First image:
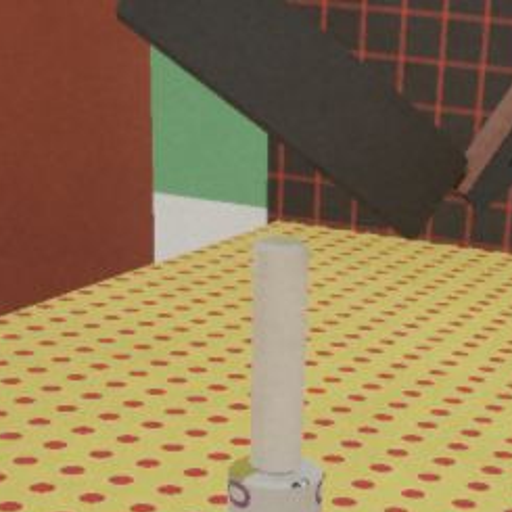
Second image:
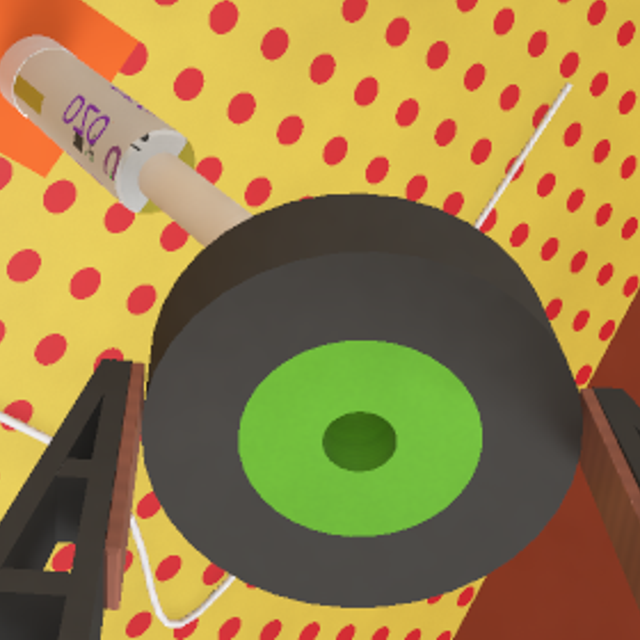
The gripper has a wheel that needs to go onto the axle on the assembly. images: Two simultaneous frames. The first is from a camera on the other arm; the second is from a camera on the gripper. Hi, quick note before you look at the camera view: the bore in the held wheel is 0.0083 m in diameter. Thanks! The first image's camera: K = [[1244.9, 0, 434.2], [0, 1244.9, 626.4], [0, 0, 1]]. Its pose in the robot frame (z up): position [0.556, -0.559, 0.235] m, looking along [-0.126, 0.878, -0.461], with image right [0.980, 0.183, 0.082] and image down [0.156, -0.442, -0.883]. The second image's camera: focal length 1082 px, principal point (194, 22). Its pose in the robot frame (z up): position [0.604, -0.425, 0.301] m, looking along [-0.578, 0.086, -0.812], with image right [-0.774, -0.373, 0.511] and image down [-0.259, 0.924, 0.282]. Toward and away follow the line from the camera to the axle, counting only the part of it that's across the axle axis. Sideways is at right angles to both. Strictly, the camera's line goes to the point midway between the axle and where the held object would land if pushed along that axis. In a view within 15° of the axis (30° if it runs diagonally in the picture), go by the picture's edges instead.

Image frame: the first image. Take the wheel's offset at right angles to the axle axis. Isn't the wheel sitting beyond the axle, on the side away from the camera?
Yes
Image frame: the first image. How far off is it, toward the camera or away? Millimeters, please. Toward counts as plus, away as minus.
-6 mm
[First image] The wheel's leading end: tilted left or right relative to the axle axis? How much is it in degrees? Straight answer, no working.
32° left
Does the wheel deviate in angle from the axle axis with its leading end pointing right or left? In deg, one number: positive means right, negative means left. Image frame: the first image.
-32
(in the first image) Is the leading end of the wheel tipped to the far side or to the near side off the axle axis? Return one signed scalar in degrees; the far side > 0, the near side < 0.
-7
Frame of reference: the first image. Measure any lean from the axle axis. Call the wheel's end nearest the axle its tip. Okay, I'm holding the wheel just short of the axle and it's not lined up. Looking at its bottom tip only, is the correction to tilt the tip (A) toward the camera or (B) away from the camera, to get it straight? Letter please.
B
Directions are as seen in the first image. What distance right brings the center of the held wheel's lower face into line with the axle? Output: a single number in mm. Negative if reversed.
2
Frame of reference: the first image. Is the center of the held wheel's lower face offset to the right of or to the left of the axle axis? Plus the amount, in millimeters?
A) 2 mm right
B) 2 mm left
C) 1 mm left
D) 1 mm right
B
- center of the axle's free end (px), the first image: (281, 241)
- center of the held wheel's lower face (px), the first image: (268, 134)
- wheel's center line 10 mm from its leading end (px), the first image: (309, 70)
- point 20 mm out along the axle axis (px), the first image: (285, 84)
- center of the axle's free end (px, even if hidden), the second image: (281, 274)
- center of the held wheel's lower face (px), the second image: (348, 366)
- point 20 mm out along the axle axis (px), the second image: (381, 355)
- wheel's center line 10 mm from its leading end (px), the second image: (356, 421)
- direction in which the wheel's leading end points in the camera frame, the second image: [0.04, -0.34, 0.94]
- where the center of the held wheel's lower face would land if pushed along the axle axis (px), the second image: (286, 313)
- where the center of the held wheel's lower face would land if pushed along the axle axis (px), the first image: (267, 231)
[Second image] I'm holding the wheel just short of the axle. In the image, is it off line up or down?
down
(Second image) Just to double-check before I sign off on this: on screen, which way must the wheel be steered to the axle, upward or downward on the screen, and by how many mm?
Upward, 3 mm
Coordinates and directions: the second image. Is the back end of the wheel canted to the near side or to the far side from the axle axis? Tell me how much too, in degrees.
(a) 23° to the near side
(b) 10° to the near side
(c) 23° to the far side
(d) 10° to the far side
a
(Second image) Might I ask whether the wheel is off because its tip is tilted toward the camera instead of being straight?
No
